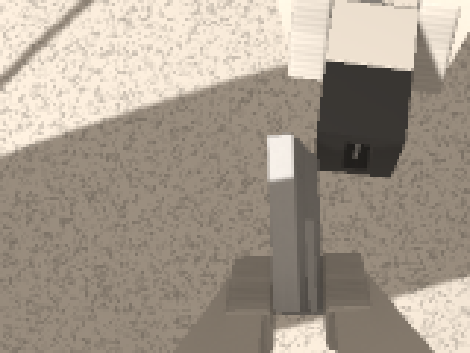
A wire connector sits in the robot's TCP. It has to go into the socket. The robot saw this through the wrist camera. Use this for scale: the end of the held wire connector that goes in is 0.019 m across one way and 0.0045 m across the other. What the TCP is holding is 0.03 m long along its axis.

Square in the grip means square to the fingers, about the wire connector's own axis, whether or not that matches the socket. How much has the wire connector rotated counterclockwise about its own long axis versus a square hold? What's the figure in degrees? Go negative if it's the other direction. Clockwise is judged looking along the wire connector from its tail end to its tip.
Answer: +13
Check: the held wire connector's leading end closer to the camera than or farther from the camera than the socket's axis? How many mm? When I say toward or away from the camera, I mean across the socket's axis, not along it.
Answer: Can't tell exactly from this view: somewhere between 9 mm closer and 1 mm farther. I'd look again from closer, or from another side.
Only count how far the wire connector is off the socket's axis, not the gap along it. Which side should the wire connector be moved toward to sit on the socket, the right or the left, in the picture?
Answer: right
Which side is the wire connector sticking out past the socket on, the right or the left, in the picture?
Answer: left
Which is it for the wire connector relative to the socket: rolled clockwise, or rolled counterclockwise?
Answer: Counterclockwise
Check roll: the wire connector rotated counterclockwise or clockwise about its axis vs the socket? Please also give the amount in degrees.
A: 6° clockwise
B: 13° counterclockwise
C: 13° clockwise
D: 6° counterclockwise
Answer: B
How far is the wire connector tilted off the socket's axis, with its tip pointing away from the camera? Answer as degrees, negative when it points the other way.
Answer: 0
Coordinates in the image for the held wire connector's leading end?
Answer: (294, 146)
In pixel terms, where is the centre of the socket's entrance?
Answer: (356, 157)
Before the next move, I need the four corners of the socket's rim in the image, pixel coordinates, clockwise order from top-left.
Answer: (345, 142), (374, 146), (367, 169), (341, 166)
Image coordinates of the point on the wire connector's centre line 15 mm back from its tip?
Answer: (297, 230)
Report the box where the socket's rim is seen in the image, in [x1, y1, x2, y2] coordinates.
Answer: [341, 142, 374, 169]
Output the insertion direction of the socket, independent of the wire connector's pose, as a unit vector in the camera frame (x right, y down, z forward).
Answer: [0.09, -0.98, 0.19]
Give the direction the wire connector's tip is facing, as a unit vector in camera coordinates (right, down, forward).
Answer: [-0.06, -0.98, 0.17]
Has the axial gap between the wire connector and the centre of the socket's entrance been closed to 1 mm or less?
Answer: Yes
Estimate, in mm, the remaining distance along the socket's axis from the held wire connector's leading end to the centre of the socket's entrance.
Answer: 1 mm
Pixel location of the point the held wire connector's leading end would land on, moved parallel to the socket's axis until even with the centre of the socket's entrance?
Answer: (294, 142)
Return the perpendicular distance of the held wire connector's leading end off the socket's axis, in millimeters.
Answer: 13
